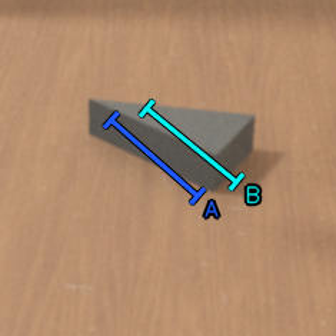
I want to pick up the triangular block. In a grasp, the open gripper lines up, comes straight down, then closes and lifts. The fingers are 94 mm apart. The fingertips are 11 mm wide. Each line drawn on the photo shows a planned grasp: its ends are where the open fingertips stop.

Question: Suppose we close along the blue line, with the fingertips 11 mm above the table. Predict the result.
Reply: A finger hits the triangular block on the way in.
